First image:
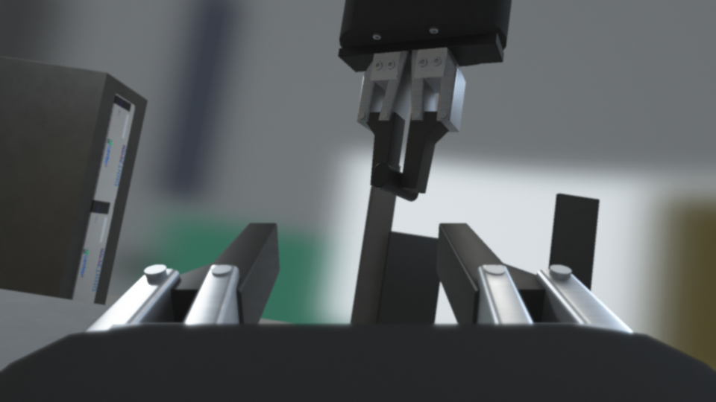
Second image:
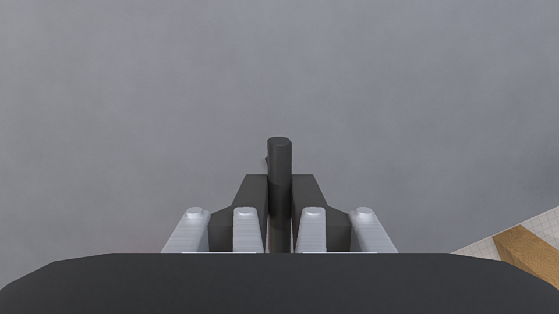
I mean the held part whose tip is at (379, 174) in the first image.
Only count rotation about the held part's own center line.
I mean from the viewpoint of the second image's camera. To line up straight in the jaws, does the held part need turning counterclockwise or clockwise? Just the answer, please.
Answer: clockwise
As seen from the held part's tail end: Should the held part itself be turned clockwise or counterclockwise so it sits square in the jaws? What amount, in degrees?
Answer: clockwise, 9 degrees
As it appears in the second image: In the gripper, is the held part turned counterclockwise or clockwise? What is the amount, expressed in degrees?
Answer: counterclockwise, 9 degrees
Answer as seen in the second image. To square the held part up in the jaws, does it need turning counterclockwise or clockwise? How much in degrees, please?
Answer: clockwise, 9 degrees
